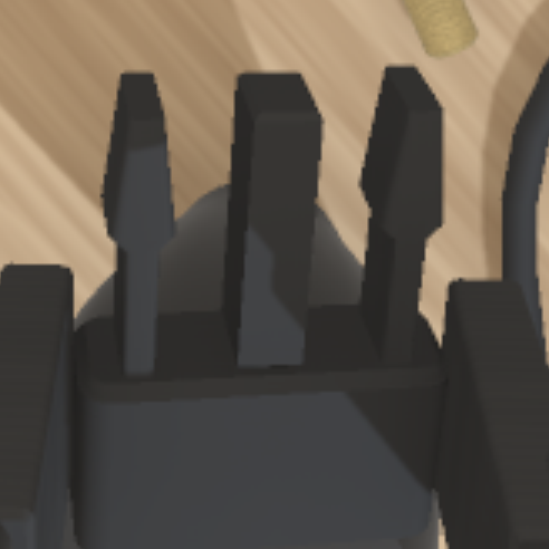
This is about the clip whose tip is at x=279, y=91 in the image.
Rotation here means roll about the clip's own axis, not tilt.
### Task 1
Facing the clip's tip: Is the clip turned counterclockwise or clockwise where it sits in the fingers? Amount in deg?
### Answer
9° counterclockwise

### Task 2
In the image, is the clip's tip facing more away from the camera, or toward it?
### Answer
toward
